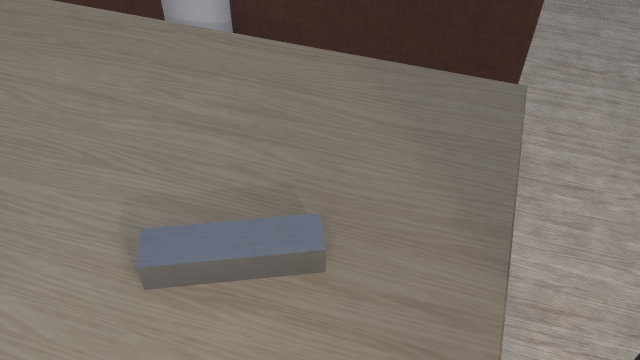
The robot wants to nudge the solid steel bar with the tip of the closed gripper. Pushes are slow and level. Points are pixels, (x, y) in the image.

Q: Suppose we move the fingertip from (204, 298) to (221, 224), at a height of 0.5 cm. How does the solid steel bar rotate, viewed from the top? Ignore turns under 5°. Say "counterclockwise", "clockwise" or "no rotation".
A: clockwise
